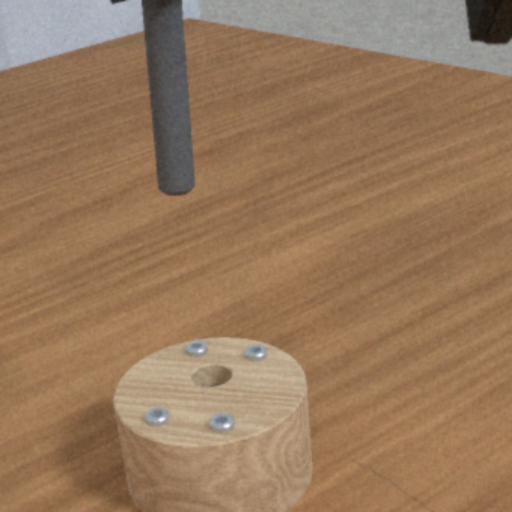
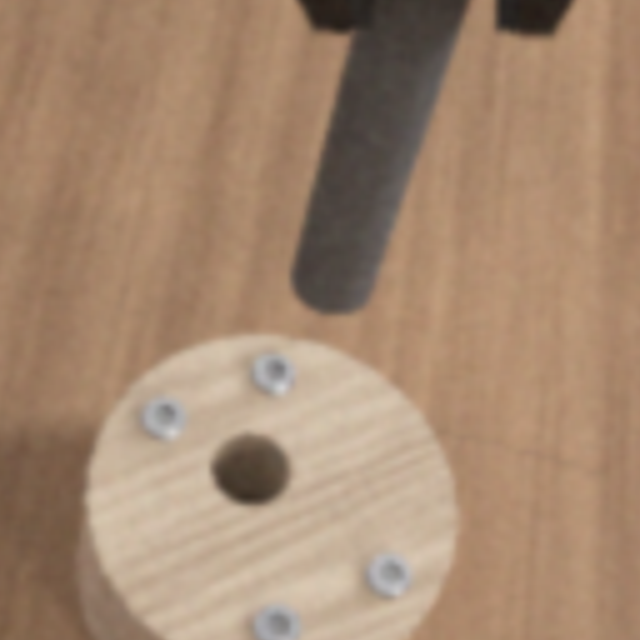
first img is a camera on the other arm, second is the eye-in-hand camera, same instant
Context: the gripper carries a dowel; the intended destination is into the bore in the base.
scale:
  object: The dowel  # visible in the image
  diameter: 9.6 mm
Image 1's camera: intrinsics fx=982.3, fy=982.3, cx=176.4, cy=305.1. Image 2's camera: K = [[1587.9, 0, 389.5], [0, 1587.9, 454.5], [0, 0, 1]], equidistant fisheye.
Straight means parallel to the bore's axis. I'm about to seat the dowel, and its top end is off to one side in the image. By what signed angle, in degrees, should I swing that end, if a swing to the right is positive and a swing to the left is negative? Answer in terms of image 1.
-3°
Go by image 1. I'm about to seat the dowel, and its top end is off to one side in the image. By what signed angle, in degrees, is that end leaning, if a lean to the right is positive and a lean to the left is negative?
3°
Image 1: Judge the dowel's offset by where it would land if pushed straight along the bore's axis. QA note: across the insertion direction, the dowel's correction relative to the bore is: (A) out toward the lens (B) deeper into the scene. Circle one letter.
B
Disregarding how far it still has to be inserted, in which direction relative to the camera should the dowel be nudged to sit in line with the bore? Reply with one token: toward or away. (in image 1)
away
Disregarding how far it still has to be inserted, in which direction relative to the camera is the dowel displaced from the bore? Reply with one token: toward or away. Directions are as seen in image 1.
toward
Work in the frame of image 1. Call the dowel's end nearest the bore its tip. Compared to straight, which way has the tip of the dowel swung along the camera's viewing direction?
Toward the camera
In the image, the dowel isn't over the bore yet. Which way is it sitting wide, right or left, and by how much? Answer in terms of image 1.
Left, 3.0 mm
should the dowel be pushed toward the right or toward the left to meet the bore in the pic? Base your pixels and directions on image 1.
toward the right
